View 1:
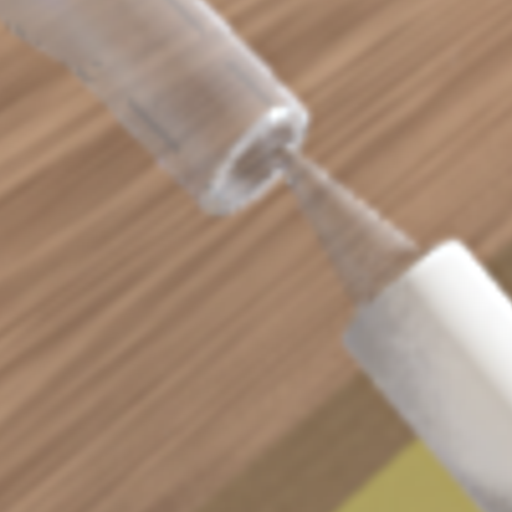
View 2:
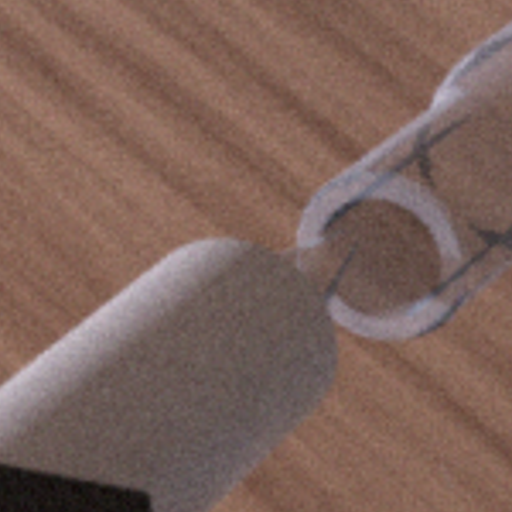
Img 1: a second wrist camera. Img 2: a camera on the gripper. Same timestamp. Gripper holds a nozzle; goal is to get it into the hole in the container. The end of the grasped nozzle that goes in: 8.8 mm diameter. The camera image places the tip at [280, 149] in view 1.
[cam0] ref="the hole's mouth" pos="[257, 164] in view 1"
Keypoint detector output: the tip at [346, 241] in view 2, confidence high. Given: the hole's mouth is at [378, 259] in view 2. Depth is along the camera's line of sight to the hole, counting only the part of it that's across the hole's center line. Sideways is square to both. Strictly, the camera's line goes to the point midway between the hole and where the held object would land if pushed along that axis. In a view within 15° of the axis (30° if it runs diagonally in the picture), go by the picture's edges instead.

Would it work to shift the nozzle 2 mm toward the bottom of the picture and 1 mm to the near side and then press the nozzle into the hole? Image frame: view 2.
No. Tilt the nozzle's rear end 3° to the far side, pivoting on its tip. Then make that move, and slide it straight in.

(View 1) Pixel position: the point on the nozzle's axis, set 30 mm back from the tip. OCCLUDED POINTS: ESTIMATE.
[482, 393]

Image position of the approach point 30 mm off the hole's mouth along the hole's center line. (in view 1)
[475, 395]

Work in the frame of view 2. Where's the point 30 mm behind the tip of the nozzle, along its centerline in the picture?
[151, 411]

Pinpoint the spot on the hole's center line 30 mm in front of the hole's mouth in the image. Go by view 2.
[158, 433]

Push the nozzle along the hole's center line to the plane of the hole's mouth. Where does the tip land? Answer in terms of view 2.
[347, 240]

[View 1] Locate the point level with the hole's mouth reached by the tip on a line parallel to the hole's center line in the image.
[278, 147]
